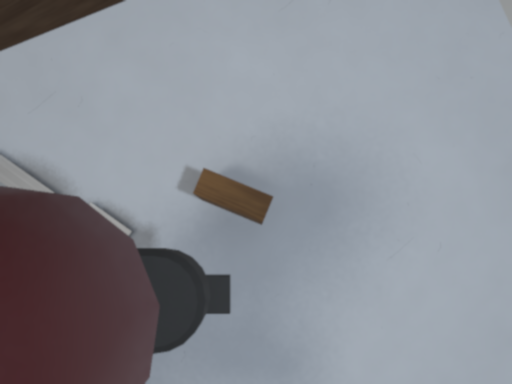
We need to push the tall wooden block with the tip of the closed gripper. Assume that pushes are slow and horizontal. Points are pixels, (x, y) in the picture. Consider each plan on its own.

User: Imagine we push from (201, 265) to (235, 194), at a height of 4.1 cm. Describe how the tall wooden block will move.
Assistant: It starts to tip over.

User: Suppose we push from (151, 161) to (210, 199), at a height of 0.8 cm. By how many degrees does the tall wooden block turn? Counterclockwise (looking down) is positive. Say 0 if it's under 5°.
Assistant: 15

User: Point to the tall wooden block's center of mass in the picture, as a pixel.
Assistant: (234, 198)

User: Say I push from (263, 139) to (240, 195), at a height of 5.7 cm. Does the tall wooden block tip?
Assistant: Yes.

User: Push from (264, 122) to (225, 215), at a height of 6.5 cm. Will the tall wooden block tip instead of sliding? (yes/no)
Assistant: yes

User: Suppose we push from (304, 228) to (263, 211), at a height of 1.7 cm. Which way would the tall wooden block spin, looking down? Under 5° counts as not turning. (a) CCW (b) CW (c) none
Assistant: c

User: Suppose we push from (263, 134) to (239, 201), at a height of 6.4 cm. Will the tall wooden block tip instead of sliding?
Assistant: Yes
